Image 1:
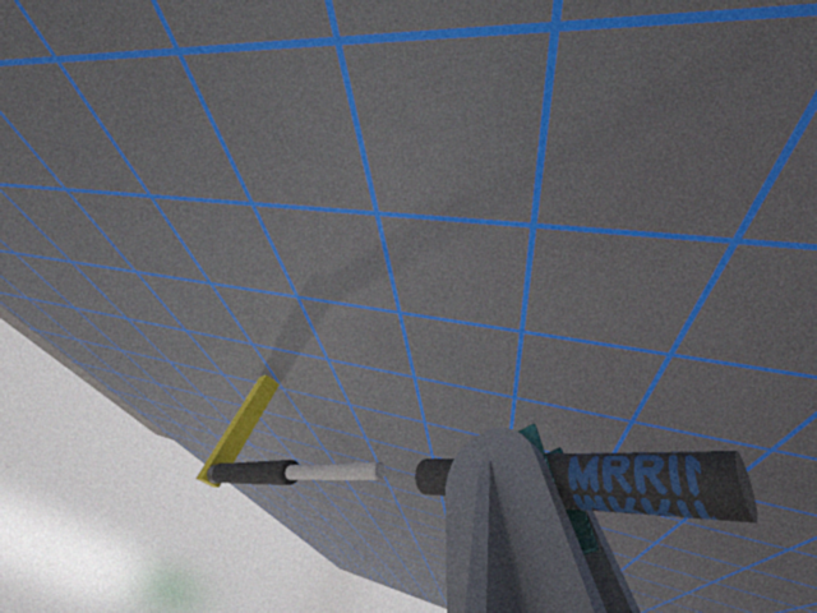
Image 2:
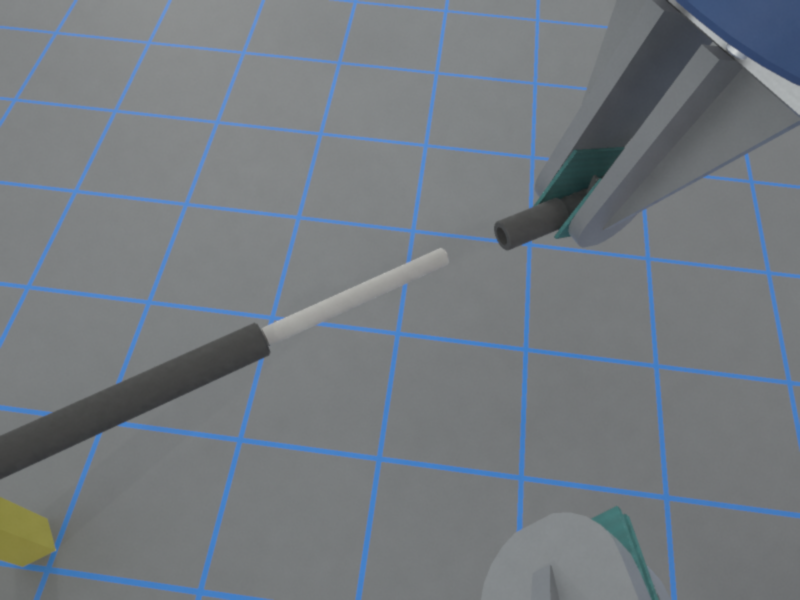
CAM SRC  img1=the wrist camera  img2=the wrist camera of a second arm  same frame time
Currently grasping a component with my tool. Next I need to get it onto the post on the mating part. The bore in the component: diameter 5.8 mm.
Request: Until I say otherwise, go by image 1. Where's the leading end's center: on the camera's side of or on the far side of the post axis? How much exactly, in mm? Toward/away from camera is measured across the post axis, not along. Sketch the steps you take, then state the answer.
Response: Image 1: leading end at (425,476), post at (380,471)
Image 2: leading end at (501,236), post at (445,255)
Let g be the gap along the axis, d the offset away from image 1's camera, and s the offset downward in image 1
s ≈ 1.5 mm
In image 1 it looks 12.8 mm out along the axis: 0.63 g + 0.77 d - 0.01 s = 12.8
In image 2 it looks 17.6 mm out along the axis: 0.94 g + 0.02 d + 0.34 s = 17.6
Solving: g = 18.1 mm, d = 1.8 mm
Answer: Far side, 1.8 mm
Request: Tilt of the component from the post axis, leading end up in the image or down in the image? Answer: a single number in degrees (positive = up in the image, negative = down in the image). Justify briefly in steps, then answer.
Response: Leading end at (425,476)
50 mm back along its center line: (609,481)
If it were straight, that would be at (604,476)
The difference has a component of 5.5 px down in the image
At about 5.55 px/mm, that's 5.5 / 5.55 = 1.0 mm
Its back end leans asin(1.0 / 50) = 1° that way, so its leading end points up in the image
Answer: 1
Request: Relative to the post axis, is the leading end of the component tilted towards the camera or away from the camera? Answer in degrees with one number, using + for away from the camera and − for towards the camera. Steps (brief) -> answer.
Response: Leading end at (425,476)
50 mm back along its center line: (609,481)
If it were straight, that would be at (604,476)
The difference has a component of 4.3 px away from the camera
At about 2.12 px/mm, that's 4.3 / 2.12 = 2.0 mm
Its back end leans asin(2.0 / 50) = 2° that way, so its leading end points towards the camera
Answer: -2
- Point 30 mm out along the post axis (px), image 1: (453,470)
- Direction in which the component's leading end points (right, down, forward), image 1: [-0.71, 0.26, 0.66]
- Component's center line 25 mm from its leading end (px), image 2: (571,207)
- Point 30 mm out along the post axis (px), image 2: (530,217)
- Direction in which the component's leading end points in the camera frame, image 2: [-0.90, 0.37, -0.24]
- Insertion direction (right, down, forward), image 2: [-0.88, 0.41, -0.26]
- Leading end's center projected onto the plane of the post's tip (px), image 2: (449,260)
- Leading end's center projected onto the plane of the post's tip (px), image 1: (384,476)
